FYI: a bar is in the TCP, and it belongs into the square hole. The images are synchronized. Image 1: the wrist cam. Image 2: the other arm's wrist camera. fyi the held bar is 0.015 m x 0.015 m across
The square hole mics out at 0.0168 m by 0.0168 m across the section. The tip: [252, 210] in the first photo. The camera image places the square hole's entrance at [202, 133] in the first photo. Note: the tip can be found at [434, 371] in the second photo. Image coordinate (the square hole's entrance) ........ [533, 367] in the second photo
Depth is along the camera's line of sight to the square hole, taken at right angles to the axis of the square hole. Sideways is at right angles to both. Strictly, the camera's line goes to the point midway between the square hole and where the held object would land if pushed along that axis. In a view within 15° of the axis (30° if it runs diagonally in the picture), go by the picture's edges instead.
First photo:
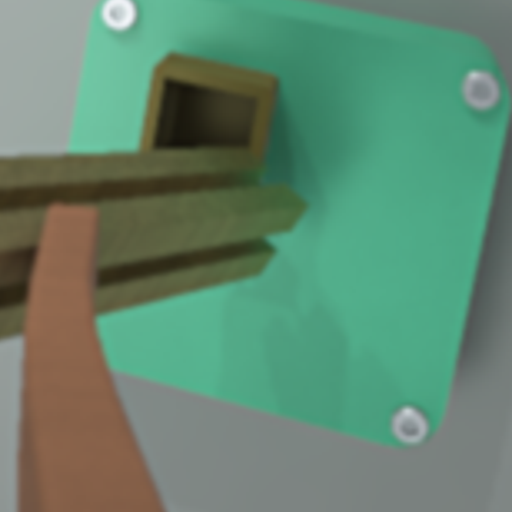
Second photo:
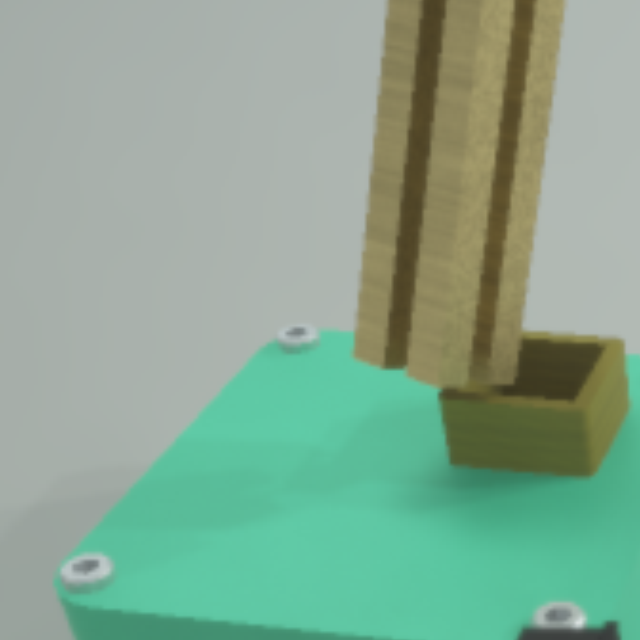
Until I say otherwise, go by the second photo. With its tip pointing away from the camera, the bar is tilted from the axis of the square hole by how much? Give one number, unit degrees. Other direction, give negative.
-16
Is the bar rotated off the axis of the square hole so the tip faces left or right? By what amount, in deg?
Left, 16 degrees
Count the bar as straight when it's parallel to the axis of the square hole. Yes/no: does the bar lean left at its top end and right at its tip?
no
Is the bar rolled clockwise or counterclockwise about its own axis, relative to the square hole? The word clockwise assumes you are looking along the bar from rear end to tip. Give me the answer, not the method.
Clockwise
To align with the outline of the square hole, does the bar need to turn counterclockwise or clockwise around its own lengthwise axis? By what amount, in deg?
Counterclockwise, 23 degrees
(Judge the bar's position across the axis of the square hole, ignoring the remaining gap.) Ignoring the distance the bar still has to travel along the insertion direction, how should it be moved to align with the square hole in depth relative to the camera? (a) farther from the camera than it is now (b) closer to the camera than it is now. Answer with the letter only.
a
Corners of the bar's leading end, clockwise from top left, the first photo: [244, 147], [310, 205], [259, 275], [197, 215]
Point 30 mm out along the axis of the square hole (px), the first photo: [167, 183]
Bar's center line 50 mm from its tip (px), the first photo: [84, 234]
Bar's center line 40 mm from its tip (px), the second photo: [471, 54]
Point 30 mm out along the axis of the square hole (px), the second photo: [506, 154]
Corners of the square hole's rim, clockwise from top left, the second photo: [495, 335], [607, 344], [574, 401], [456, 391]
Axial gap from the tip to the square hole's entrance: 4.4 mm
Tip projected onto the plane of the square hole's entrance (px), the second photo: [439, 400]
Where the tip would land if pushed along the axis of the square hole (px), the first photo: [255, 202]
